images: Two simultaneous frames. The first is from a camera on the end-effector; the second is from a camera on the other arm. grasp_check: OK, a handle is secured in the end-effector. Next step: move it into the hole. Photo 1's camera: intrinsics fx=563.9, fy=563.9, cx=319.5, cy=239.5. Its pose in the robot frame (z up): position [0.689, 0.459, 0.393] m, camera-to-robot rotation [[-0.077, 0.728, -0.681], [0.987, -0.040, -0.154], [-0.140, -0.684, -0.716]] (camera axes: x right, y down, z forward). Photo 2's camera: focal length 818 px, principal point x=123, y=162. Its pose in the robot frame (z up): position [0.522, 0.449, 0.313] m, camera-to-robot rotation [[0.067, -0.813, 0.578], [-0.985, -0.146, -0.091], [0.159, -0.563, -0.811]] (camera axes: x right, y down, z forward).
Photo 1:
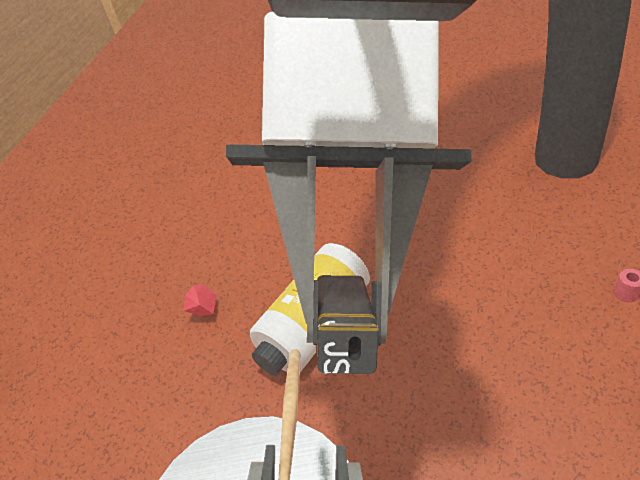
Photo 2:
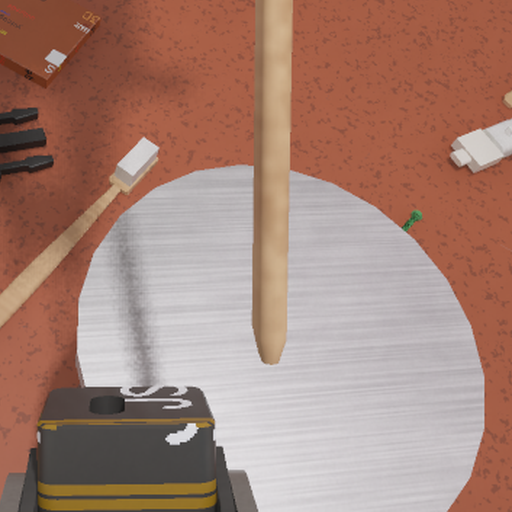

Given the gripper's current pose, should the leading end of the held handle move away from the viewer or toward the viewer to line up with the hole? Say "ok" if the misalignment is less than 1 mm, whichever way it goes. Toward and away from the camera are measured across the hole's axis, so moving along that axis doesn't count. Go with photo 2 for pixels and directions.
toward

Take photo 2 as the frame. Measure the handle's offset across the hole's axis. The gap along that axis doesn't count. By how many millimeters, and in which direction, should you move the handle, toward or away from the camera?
4 mm toward the camera

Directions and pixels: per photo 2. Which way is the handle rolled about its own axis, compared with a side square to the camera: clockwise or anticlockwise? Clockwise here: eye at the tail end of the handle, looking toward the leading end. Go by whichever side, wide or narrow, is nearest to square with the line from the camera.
anticlockwise

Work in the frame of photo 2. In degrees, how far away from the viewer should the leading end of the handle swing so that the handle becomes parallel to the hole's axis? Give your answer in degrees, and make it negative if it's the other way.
-11

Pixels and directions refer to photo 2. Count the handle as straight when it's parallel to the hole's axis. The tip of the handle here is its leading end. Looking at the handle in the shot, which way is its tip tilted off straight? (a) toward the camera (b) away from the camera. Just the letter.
b
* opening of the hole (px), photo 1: x=354, y=348
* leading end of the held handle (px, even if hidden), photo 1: x=295, y=358
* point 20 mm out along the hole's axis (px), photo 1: x=358, y=371
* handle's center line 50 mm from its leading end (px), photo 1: x=291, y=398
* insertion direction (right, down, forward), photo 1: [-0.01, -0.24, 0.97]
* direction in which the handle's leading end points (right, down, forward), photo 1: [-0.02, -0.04, 1.00]
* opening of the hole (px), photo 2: x=107, y=404
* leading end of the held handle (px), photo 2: x=268, y=357
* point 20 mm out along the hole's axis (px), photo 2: x=105, y=268
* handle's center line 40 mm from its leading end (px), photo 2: x=272, y=89
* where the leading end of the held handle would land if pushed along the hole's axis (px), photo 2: x=269, y=399
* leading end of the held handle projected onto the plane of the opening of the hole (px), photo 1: x=295, y=351
